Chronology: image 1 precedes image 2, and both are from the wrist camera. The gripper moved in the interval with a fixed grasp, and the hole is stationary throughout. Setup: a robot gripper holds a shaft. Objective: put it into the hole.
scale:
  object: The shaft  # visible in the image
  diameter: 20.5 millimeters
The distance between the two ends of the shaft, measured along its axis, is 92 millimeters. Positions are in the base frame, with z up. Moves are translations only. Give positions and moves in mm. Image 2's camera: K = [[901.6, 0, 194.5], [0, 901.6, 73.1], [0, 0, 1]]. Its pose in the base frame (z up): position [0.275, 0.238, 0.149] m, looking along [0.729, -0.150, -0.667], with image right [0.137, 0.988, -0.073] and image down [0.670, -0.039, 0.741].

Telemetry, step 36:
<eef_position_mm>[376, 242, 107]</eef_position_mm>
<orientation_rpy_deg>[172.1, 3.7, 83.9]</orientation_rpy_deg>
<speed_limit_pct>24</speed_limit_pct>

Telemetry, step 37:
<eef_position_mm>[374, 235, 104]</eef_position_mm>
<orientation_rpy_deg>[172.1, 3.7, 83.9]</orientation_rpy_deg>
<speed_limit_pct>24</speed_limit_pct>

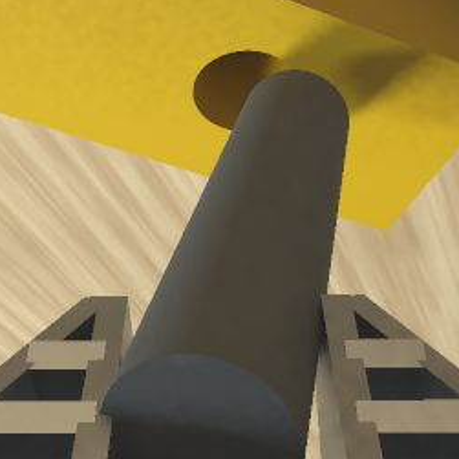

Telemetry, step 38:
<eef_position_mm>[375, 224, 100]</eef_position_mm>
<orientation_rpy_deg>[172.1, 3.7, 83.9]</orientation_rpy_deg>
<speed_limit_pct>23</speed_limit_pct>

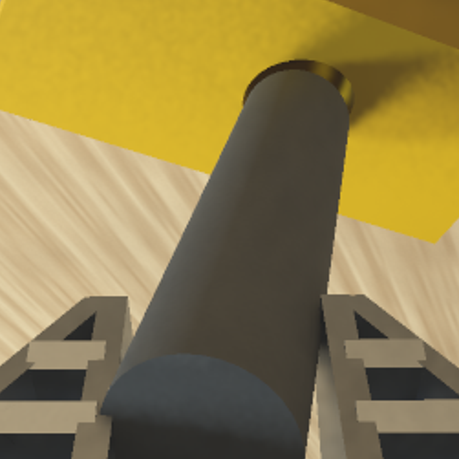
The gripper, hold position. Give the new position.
[375, 224, 100]
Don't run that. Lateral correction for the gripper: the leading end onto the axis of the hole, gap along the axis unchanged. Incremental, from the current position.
[0, 1, 0]
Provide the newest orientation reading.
[172.1, 3.7, 83.9]
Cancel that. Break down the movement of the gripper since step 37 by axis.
[1, -11, -4]
